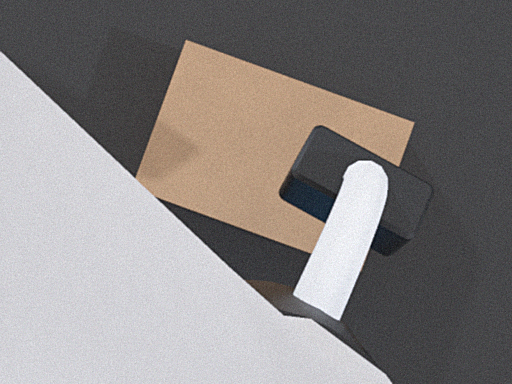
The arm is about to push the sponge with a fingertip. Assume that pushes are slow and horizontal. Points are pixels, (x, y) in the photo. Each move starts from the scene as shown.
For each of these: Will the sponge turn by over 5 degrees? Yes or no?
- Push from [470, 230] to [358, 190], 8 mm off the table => No
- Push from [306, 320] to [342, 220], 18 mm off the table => Yes
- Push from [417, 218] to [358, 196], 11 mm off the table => No
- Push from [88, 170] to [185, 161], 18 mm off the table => No
